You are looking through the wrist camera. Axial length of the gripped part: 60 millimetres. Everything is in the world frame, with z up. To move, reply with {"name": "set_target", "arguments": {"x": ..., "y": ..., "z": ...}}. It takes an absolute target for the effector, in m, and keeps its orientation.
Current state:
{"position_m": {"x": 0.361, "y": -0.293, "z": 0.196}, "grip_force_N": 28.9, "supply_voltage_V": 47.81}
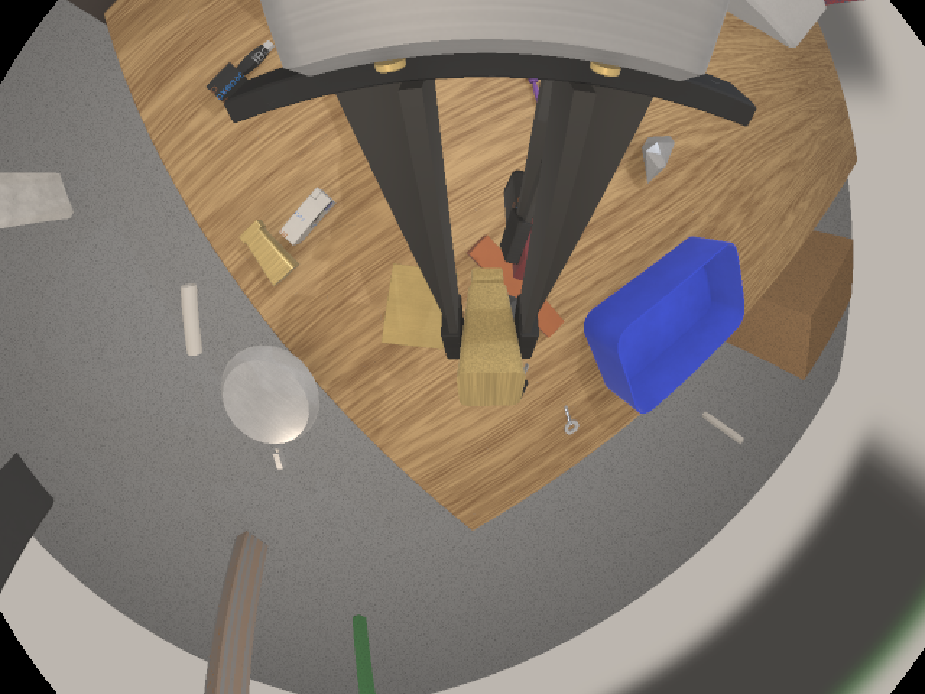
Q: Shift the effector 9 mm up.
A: {"name": "set_target", "arguments": {"x": 0.361, "y": -0.293, "z": 0.205}}

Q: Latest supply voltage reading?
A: 47.81 V
